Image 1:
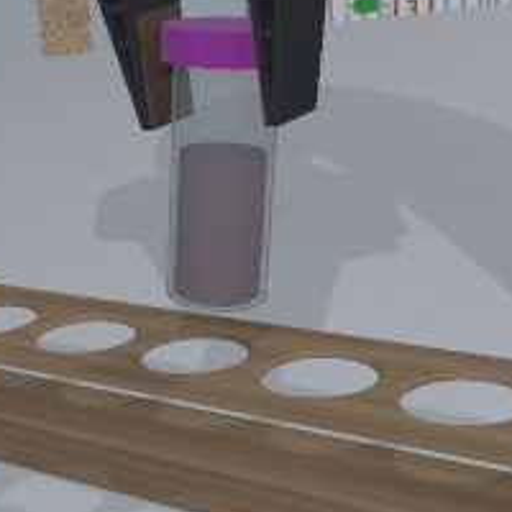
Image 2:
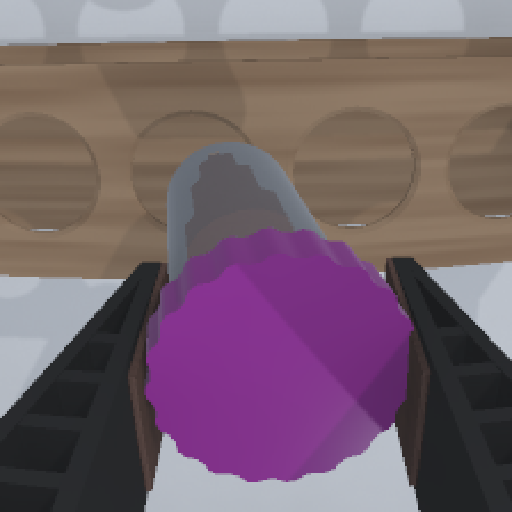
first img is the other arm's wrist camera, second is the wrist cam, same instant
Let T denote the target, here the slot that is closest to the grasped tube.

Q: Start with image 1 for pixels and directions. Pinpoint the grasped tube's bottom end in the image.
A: (216, 297)
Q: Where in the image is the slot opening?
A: (194, 351)
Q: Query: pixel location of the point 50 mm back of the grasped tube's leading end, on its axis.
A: (225, 97)
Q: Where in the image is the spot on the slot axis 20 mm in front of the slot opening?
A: (188, 277)
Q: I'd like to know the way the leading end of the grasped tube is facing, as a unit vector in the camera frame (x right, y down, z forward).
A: [0.00, 0.94, 0.35]
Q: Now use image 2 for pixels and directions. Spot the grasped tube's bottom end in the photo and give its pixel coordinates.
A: (228, 201)
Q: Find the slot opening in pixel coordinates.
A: (193, 176)
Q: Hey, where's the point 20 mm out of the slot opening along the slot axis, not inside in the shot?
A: (188, 210)
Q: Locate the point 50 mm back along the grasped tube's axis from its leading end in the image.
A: (263, 313)
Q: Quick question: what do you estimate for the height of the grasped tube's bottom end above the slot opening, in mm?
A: 15.8 mm
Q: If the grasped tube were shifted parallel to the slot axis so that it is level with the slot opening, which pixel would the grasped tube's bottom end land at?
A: (229, 175)
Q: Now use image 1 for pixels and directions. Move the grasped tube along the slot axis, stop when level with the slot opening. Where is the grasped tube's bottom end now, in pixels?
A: (220, 355)
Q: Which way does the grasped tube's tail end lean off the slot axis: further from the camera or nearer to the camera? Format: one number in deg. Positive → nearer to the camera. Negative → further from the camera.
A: 1
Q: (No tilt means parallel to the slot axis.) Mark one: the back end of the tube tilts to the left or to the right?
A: right
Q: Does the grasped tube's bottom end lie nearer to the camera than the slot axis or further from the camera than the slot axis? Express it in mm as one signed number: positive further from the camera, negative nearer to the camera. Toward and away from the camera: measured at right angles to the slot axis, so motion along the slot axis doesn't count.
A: -4.4
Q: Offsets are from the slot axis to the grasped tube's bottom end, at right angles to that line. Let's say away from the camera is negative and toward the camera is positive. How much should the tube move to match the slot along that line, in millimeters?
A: -4.4 mm
